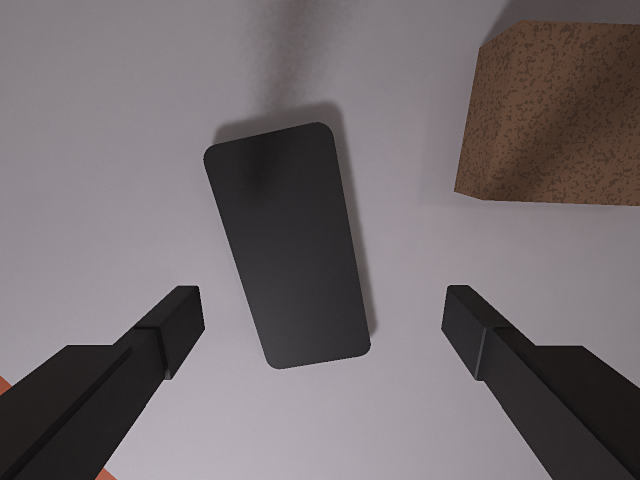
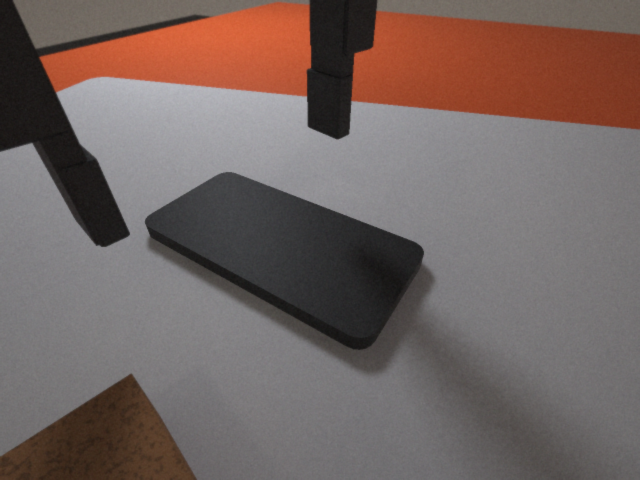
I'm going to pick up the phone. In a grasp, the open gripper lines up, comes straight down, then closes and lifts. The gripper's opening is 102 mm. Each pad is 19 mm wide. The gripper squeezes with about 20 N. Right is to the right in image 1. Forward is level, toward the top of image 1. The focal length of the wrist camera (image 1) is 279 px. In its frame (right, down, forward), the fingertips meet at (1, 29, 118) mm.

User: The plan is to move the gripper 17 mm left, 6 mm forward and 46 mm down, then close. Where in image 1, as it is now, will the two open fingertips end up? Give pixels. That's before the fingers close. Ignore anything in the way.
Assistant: (205, 257) and (382, 256)

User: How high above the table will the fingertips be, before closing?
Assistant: 6 mm

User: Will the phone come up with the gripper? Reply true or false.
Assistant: true

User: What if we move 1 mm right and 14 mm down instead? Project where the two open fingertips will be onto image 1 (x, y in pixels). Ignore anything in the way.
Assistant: (215, 292) and (432, 292)

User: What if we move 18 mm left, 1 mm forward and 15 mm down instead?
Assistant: (178, 289) and (393, 289)

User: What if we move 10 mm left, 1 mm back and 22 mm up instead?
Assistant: (147, 345) and (439, 346)
